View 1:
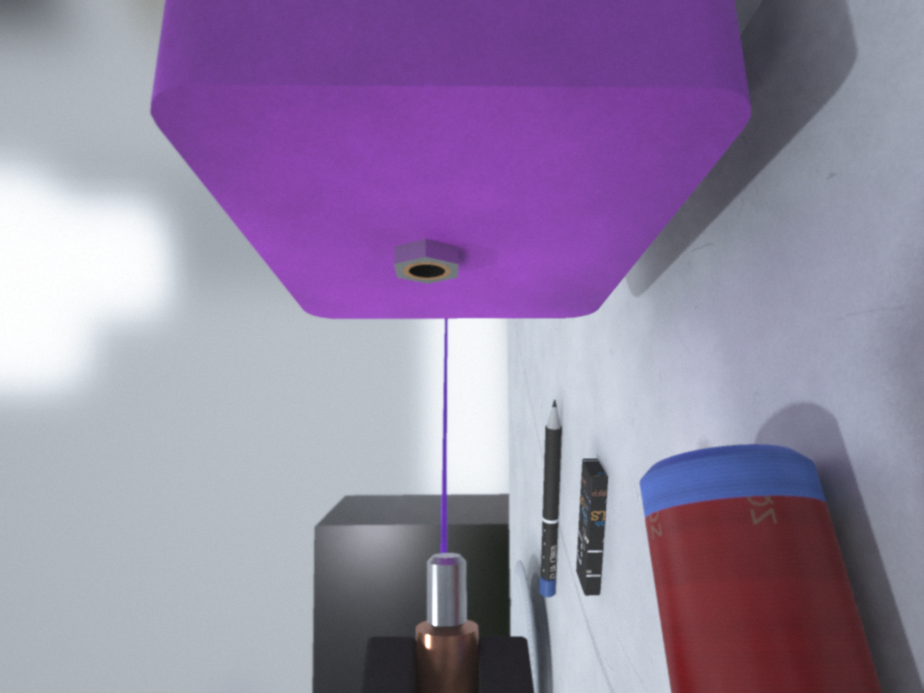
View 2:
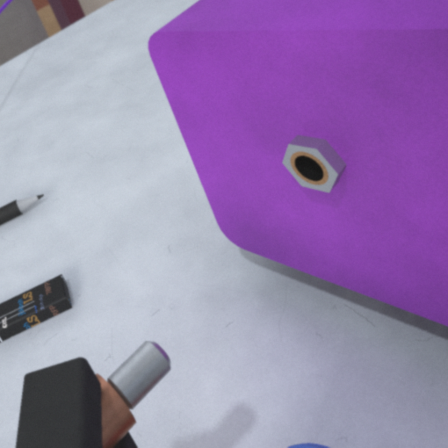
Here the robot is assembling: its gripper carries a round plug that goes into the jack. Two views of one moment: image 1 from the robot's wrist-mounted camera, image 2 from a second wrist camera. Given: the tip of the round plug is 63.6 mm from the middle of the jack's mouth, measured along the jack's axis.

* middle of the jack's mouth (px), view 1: (426, 271)
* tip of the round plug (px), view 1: (446, 555)
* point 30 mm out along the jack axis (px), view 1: (426, 396)
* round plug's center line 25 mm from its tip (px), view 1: (447, 685)
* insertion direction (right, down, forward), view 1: [-0.01, -0.97, 0.25]
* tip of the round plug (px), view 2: (161, 351)
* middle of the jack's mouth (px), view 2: (308, 168)
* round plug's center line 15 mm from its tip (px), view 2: (112, 401)
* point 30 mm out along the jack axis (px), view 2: (244, 239)
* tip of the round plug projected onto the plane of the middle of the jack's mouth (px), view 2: (312, 181)
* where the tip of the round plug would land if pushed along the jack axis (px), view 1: (445, 271)
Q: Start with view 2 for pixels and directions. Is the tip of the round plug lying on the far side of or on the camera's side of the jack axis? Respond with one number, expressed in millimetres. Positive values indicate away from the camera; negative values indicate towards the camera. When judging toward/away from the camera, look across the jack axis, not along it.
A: 3.3
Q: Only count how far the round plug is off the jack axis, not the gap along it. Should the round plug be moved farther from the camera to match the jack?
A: No
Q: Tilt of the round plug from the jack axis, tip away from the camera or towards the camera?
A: towards
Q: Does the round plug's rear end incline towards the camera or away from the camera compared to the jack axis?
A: away
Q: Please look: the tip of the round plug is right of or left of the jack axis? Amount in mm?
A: right, 2.9 mm
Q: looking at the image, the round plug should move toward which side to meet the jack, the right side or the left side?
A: the left side
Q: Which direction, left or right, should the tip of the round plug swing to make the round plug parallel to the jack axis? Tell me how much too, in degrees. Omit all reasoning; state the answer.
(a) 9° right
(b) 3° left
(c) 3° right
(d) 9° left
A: b
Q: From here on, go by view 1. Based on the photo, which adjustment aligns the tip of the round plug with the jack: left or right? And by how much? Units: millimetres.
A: left, 4.4 mm
